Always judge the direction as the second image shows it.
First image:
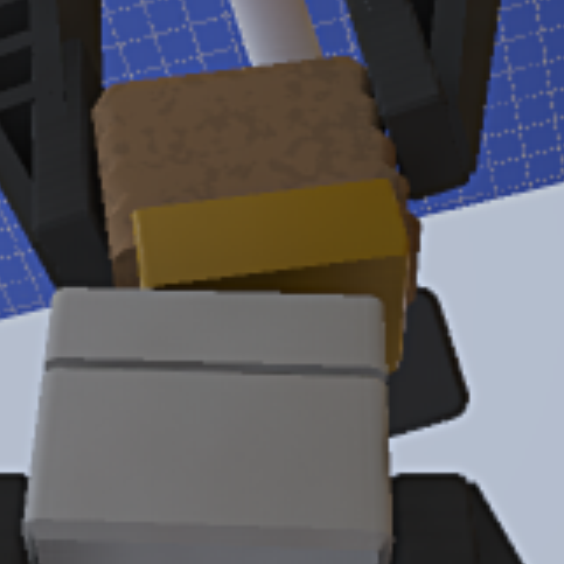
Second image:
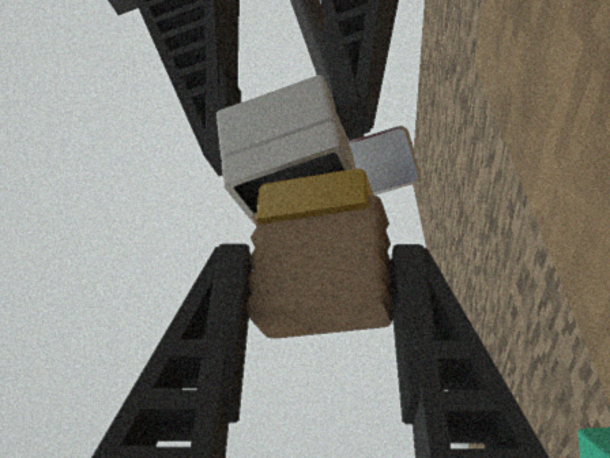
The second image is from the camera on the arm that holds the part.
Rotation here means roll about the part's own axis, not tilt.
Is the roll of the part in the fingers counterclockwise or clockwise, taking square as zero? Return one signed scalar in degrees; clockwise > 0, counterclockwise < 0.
-15.5
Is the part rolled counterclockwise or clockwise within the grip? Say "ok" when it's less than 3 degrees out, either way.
Counterclockwise
